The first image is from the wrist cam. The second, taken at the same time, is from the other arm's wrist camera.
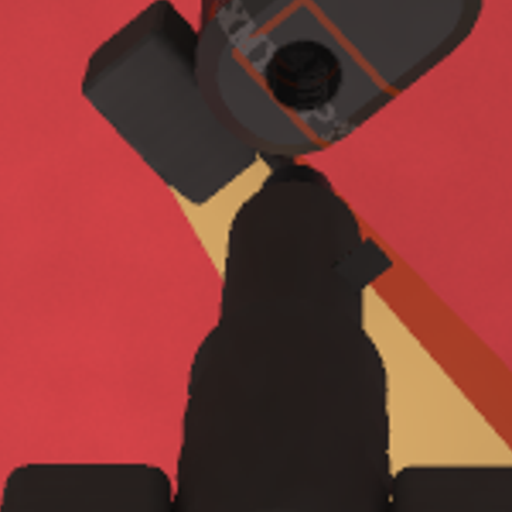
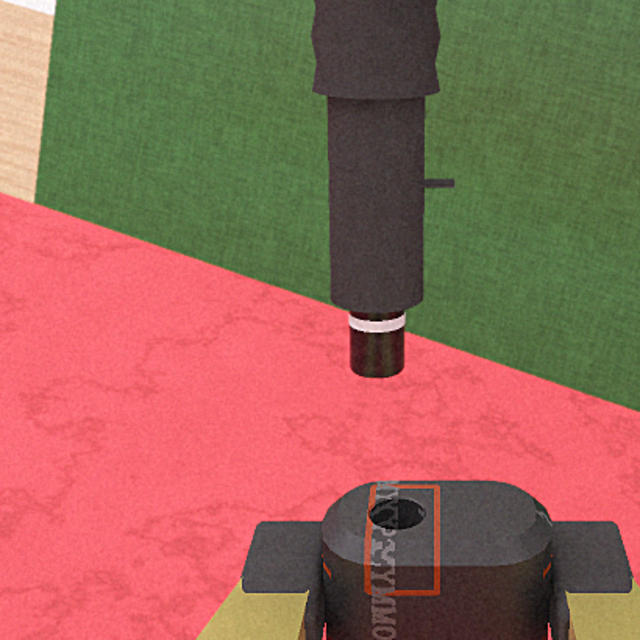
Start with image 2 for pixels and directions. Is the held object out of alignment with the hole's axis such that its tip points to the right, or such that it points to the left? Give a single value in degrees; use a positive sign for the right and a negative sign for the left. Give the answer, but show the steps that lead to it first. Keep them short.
Tip at (377, 367)
30 mm back along its center line: (376, 96)
If it were straight, that would be at (372, 99)
The difference has a component of 4.0 px to the right
At about 9.82 px/mm, that's 4.0 / 9.82 = 0.4 mm
Its back end leans asin(0.4 / 30) = 1° that way, so its tip points to the left
Final answer: -1
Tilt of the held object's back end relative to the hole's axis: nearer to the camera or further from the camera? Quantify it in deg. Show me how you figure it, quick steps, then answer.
If it were straight, the held object would be seen about 64° from end-on
It's seen about 67° from end-on
Its back end leans 67 - 64 = 3° further from the camera, so its tip points nearer to the camera
Final answer: further, 3 degrees
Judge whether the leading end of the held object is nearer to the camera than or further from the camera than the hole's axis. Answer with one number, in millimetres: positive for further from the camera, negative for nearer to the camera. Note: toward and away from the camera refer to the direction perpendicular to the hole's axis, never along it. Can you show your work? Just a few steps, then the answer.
Image 2: tip at (377, 367), hole at (397, 512)
Image 1: tip at (296, 198), hole at (304, 76)
Let g be the gap along the axis, d the offset away from image 2's camera, and s the offset to the right in image 2
s ≈ -2.0 mm
In image 2 it looks 15.4 mm out along the axis: 0.83 g + 0.55 d + 0.01 s = 15.4
In image 1 it looks 9.5 mm out along the axis: 0.39 g - 0.68 d - 0.63 s = 9.5
Solving: g = 19.3 mm, d = -1.1 mm
Final answer: -1.1
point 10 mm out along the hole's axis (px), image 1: (304, 124)
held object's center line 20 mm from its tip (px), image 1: (291, 315)
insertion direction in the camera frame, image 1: [-0.02, -0.27, 0.96]
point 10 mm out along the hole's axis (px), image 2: (396, 436)
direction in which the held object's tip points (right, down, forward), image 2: [-0.01, 0.96, 0.26]
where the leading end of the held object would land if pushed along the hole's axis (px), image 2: (380, 518)
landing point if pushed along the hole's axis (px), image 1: (296, 99)
